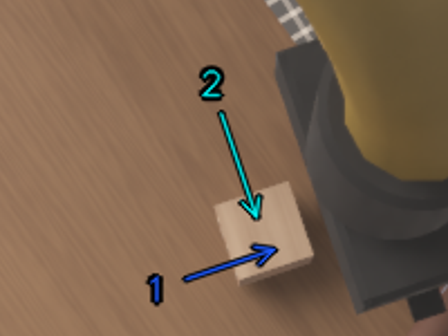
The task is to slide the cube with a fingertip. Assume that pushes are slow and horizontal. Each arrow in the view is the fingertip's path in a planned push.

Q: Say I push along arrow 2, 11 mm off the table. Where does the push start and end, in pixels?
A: From [221, 113] to [256, 216]

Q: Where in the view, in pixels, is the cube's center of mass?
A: [263, 235]

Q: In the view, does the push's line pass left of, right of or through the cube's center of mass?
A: Through it

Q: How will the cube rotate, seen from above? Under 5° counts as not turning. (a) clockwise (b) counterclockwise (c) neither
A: c
